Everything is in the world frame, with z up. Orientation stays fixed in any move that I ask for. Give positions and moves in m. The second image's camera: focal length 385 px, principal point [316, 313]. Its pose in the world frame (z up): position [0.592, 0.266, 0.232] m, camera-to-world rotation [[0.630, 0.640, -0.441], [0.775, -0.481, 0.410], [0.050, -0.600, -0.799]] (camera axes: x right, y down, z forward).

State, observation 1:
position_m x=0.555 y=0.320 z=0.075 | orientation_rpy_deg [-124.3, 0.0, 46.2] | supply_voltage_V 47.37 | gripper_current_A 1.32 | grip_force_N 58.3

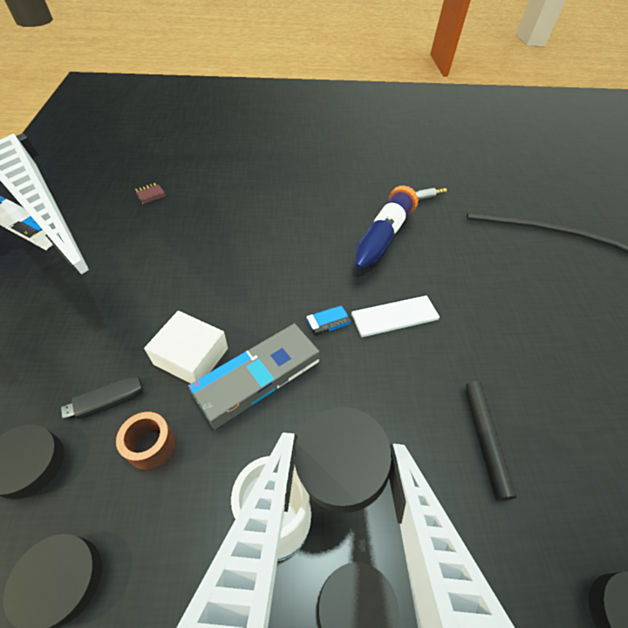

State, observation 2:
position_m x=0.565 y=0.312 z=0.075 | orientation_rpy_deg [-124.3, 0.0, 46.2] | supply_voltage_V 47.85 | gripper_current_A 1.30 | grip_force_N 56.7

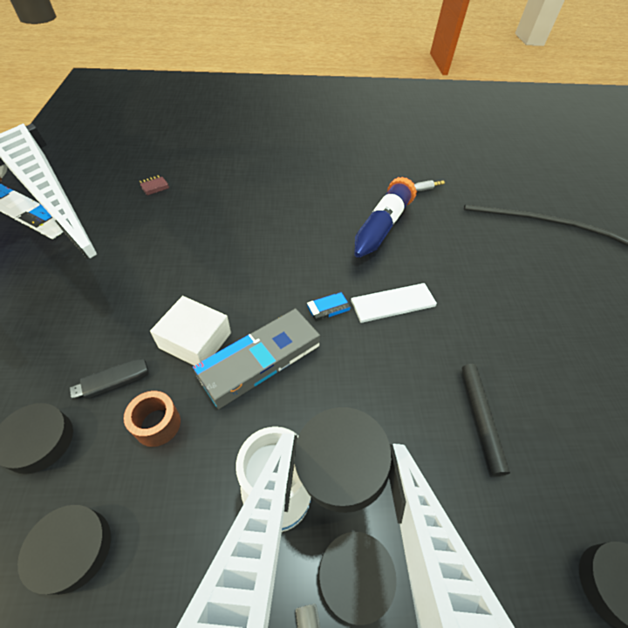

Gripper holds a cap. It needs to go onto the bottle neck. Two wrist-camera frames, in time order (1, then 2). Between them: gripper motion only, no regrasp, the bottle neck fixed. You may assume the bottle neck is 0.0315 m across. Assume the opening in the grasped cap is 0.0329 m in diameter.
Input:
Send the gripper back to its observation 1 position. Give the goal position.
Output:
x=0.555 y=0.320 z=0.075
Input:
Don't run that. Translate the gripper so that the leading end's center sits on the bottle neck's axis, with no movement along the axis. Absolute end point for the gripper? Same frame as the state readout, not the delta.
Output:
x=0.545 y=0.291 z=0.075
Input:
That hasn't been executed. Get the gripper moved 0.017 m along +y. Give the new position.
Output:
x=0.565 y=0.329 z=0.075
